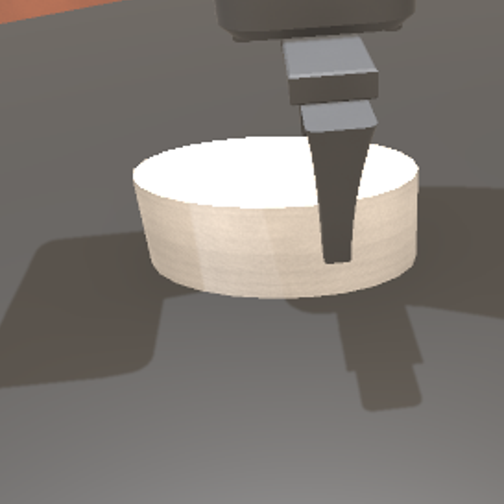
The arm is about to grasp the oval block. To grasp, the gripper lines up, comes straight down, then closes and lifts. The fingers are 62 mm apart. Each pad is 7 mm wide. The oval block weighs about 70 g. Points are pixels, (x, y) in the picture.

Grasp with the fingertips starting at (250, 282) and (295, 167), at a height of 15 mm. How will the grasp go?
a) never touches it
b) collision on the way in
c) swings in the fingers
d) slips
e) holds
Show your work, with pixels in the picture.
Way in: clear.
The fingers overlap it by 14 mm from their tips.
Width at the pads: 42 mm
Once gripped, the pads press on it head-on.
Weight: about 70 g
Center of mass: (278, 213), 0 mm horizontally from the middle of where it's gripped
The pads can hold that.
Answer: e
